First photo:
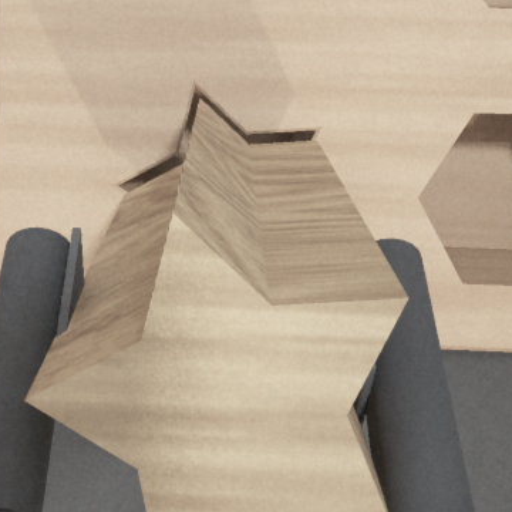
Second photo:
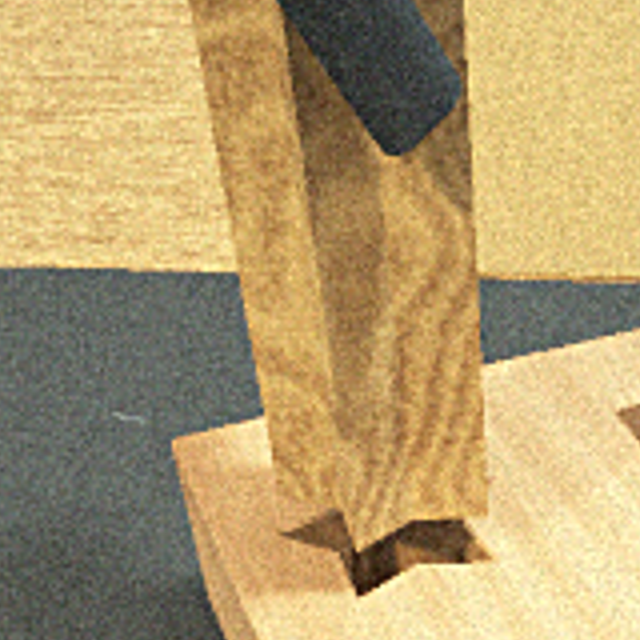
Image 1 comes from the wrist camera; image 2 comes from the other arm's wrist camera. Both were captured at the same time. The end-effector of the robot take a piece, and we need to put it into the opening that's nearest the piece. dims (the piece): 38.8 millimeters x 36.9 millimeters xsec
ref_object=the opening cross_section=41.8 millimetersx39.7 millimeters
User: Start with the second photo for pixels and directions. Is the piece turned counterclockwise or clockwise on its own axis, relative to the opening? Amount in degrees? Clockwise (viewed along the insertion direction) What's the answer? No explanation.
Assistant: 0.0°
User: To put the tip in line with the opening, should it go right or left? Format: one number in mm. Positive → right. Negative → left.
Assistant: -0.2
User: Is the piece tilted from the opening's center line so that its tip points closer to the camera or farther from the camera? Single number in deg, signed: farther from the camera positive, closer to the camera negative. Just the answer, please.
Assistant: -0.1
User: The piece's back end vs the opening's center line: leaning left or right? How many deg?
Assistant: 0.0°
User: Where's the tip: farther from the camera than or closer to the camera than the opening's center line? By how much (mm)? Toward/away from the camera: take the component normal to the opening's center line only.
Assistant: 0.7 mm closer
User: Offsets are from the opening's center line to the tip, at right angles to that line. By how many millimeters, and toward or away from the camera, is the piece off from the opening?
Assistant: 0.7 mm toward the camera.
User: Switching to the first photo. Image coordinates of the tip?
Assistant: (229, 198)
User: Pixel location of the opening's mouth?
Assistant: (225, 190)
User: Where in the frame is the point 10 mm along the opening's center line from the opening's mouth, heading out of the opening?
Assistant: (225, 200)
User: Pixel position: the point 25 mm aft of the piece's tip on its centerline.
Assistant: (229, 228)
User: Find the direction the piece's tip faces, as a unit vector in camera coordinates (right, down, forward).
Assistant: [0.04, -0.13, 0.99]
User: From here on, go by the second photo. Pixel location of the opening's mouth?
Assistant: (396, 524)
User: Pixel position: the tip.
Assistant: (393, 485)
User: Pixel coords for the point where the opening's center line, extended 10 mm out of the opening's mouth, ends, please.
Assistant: (390, 474)
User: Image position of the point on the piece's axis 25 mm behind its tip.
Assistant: (377, 344)
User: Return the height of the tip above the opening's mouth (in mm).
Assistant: 8.1
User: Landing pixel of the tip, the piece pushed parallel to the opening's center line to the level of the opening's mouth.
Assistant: (397, 526)
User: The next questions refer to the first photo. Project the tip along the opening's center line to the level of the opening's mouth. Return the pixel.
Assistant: (229, 190)
